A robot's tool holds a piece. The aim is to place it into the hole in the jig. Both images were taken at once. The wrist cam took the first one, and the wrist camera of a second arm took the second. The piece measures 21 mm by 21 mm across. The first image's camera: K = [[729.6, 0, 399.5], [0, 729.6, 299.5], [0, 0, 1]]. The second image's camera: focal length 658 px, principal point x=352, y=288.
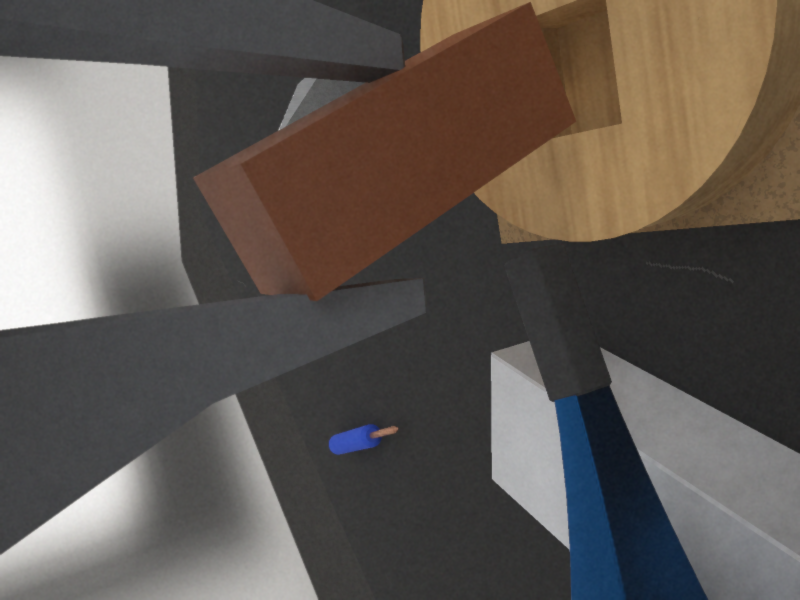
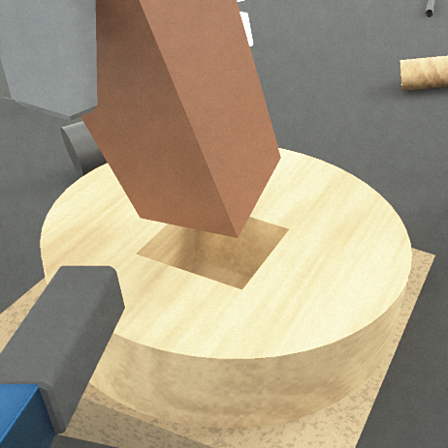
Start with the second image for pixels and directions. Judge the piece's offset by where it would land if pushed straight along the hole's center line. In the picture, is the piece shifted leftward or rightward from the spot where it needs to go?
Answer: It's shifted leftward.
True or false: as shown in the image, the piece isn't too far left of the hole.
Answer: False
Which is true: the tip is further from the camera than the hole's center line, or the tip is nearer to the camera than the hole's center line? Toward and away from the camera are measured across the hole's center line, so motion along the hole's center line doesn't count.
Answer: Further
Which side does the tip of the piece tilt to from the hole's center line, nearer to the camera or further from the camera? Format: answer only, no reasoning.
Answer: Further
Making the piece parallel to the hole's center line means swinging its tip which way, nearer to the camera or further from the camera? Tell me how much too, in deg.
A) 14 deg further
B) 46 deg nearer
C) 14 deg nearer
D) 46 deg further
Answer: C
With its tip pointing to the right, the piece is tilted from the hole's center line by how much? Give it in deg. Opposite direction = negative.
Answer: +17
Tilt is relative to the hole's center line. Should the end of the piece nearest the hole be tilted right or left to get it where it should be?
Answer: left
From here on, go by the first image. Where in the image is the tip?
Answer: x=512, y=76
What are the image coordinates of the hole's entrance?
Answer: x=560, y=73
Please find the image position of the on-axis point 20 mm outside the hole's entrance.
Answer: x=489, y=77
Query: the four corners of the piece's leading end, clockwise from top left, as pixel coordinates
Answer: x=453, y=34, x=530, y=1, x=576, y=121, x=497, y=137
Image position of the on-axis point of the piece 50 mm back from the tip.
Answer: x=289, y=212
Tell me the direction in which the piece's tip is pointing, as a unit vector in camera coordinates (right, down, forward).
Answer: [0.73, -0.54, 0.42]
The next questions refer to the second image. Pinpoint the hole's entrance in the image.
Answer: x=216, y=240
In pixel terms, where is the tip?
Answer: x=211, y=187
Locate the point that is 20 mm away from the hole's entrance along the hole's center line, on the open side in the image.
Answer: x=217, y=155
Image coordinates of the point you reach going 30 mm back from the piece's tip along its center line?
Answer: x=156, y=56
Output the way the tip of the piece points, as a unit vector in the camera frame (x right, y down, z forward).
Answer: [0.12, 0.56, 0.82]
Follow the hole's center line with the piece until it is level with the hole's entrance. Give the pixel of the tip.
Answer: x=211, y=238
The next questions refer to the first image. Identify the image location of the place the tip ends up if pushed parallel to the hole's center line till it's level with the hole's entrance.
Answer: x=554, y=73
